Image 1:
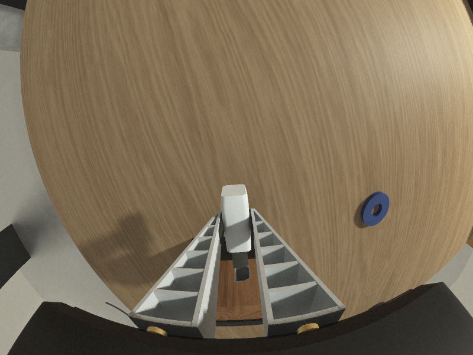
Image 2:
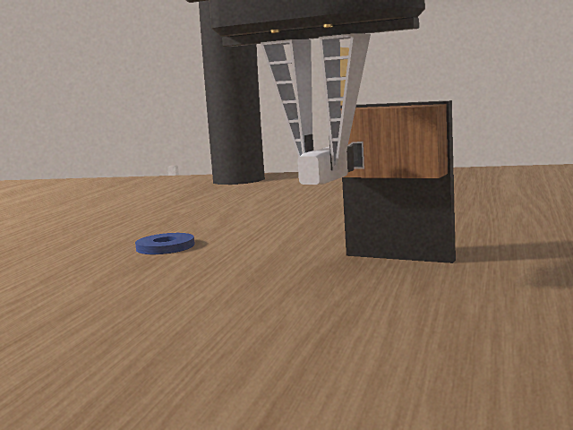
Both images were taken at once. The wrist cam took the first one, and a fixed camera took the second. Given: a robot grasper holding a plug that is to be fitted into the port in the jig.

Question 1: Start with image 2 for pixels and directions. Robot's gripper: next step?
It's lined up and straight, so guide it straight in.
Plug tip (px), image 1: (240, 260)
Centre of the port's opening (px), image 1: (242, 272)
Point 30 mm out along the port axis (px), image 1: (238, 242)
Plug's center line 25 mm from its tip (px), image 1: (237, 232)
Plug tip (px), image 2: (346, 158)
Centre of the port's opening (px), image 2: (355, 155)
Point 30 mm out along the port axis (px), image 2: (336, 161)
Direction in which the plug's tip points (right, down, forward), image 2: [0.49, -0.20, 0.85]
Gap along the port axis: 13.6 mm
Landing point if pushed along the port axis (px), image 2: (355, 155)
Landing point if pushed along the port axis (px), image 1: (242, 272)
